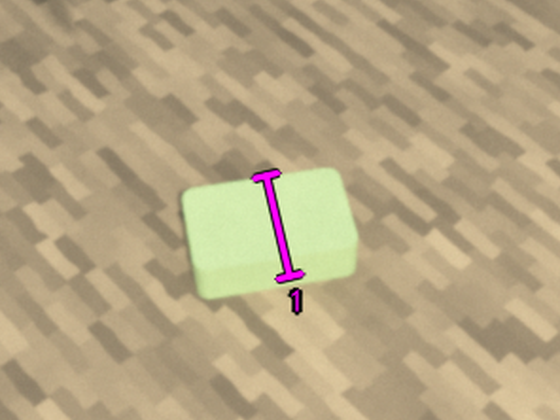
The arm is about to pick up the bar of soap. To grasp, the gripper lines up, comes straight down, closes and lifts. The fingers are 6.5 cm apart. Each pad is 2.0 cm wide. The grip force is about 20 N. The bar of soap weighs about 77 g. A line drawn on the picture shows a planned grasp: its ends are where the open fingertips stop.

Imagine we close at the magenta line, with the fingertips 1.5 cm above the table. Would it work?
Yes
